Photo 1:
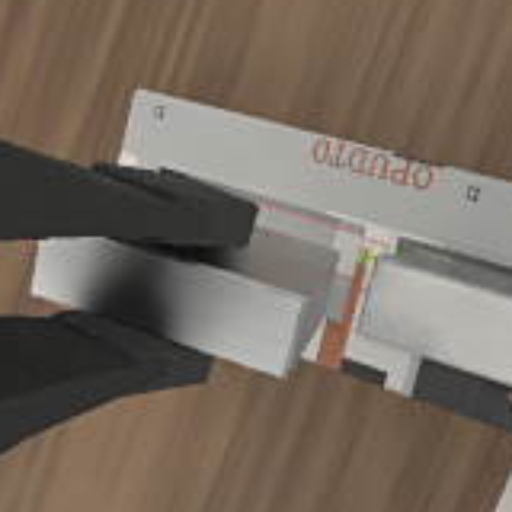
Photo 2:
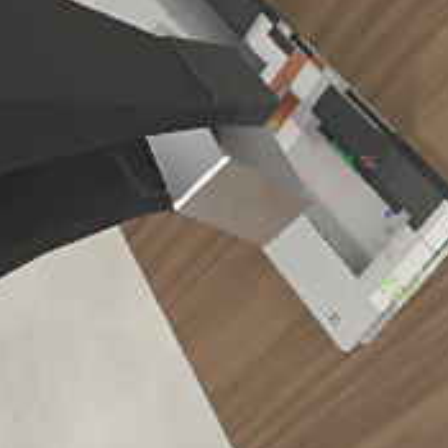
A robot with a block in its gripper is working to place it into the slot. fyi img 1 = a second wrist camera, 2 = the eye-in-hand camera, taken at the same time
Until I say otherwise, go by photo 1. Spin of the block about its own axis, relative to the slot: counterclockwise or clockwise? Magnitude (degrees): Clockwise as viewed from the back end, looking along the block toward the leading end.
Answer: 4° clockwise

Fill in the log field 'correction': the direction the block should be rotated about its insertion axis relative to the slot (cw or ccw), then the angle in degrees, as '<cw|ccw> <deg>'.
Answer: ccw 4

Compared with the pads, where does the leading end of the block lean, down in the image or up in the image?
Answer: Up

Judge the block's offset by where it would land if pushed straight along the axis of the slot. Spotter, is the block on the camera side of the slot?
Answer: Yes

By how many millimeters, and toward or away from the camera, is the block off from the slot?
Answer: 6 mm toward the camera.

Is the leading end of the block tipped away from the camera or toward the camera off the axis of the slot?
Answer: Away

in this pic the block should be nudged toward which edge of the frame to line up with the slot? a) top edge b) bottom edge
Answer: a

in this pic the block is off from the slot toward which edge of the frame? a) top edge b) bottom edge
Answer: b
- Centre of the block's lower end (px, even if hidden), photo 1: (219, 250)
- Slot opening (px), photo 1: (244, 241)
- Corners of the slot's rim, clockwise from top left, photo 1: (157, 165), (365, 225), (339, 324), (136, 255)
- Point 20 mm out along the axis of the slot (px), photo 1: (201, 241)
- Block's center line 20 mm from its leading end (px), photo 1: (186, 278)
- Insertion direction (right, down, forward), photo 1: [0.38, -0.03, 0.92]
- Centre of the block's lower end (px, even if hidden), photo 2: (252, 155)
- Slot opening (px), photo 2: (316, 175)
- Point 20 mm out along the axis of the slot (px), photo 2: (274, 174)
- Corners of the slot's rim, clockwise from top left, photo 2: (281, 81), (409, 217), (356, 278), (238, 139)
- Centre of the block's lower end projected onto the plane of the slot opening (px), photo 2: (303, 158)
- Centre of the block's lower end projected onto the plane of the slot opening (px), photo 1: (268, 250)

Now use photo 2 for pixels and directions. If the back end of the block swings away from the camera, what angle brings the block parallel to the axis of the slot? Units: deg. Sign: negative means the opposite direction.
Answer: -3

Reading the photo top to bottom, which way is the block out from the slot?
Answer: Toward the top
